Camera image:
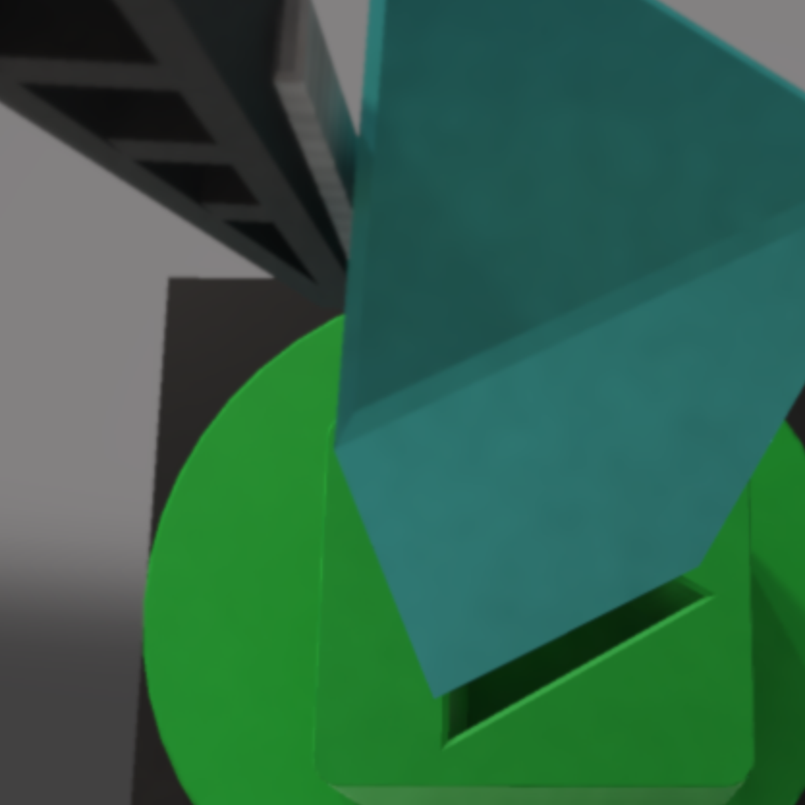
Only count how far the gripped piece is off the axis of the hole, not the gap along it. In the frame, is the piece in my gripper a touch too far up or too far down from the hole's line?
down
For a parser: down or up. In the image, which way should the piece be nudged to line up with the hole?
up
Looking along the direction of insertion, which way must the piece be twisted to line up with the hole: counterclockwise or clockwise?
counterclockwise
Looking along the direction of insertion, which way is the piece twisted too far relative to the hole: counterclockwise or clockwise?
clockwise
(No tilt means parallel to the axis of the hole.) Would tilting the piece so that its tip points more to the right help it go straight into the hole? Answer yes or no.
yes
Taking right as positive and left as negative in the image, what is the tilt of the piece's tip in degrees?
-3°
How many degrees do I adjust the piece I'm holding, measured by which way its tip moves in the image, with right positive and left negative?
3°
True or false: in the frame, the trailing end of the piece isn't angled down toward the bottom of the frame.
False
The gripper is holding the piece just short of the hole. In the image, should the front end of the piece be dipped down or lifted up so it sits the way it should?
down
